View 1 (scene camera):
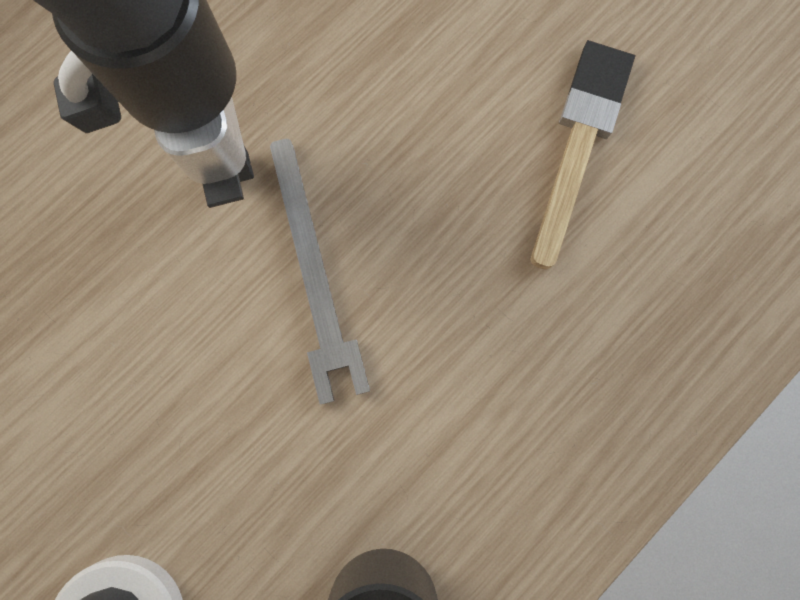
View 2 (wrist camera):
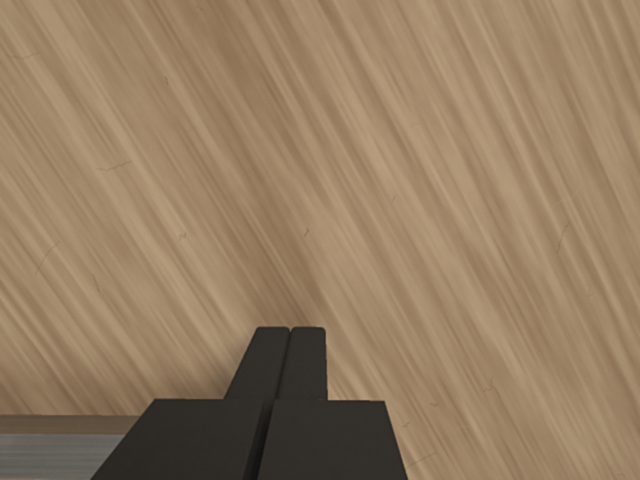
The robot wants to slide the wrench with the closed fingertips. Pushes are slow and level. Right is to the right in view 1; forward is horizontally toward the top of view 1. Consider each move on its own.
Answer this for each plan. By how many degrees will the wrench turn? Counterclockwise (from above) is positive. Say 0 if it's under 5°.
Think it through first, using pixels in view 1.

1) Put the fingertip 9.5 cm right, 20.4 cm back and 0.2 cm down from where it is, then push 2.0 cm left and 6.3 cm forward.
Center of mass: (315, 278)
Path: (355, 430) to (330, 345)
Looking along the push, its line passes 0.3 cm left of the center of mass.
That leaves almost no lever to turn it.
Answer: 0

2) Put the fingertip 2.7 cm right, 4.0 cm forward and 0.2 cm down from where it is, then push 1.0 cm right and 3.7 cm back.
Center of mass: (315, 278)
Path: (275, 122) to (286, 166)
The line of the push goes through the center of mass.
That leaves almost no lever to turn it.
Answer: 0

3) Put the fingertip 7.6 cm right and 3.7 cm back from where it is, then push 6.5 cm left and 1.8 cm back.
Center of mass: (315, 278)
Path: (334, 213) to (250, 234)
Looking along the push, its line passes 4.6 cm right of the center of mass.
Pushing on the right turns it counterclockwise.
Answer: 31

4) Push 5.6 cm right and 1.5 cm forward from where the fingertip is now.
Center of mass: (315, 278)
Path: (238, 168) to (310, 150)
Looking along the push, its line passes 10.2 cm left of the center of mass.
Pushing on the left turns it clockwise.
Answer: -16

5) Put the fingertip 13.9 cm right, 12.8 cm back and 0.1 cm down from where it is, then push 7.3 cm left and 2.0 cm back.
Center of mass: (315, 278)
Path: (415, 329) to (319, 355)
Looking along the push, its line passes 5.8 cm left of the center of mass.
Pushing on the left turns it clockwise.
Answer: -19
